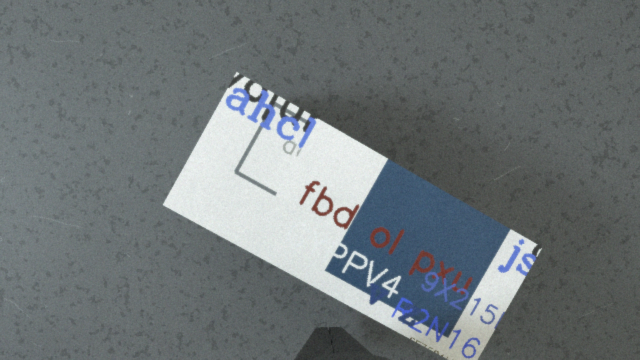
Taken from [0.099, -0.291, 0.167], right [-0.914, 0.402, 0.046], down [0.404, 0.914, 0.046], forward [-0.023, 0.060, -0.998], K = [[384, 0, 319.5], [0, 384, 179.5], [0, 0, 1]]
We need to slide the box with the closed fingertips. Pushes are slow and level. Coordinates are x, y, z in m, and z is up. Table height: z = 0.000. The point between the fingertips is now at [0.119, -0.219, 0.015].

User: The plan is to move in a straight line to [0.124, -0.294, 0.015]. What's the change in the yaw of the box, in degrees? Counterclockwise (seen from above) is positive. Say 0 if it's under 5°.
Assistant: -21

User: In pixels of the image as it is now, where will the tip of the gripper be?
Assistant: [240, 180]

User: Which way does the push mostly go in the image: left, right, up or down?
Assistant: up

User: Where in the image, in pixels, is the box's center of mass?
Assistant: [347, 215]
